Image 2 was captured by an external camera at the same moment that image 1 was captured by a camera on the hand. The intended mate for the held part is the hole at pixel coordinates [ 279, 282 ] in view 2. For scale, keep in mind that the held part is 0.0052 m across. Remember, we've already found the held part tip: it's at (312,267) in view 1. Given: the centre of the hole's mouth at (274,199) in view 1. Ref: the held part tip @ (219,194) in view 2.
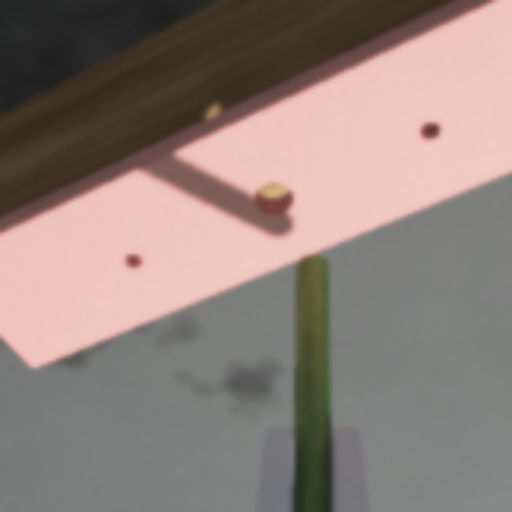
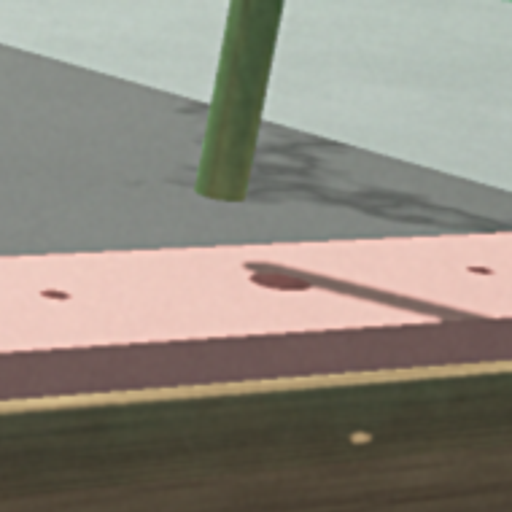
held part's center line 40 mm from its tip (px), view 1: (312,468)
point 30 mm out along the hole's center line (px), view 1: (278,339)
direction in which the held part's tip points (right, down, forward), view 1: [0.00, -0.80, 0.60]
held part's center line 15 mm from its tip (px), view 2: (249,41)
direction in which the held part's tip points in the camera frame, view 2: [-0.14, 0.90, 0.42]
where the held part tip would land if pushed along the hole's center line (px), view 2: (210,254)
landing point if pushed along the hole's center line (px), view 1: (311,241)
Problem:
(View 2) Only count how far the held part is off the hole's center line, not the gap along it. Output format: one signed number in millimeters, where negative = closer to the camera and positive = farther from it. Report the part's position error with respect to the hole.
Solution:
7
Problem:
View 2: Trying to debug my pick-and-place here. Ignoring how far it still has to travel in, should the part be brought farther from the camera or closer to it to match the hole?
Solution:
Closer
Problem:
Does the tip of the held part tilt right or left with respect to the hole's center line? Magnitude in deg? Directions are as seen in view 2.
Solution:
left, 2°
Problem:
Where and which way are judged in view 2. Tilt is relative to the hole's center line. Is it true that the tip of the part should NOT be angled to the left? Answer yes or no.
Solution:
yes
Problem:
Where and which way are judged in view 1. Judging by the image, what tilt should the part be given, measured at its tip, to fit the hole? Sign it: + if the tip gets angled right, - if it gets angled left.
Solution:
-2°
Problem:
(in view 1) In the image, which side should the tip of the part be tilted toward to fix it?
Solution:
Left
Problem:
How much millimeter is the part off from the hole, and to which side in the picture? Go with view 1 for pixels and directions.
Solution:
5 mm to the right
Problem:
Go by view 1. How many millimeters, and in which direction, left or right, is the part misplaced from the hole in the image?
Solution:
5 mm, right
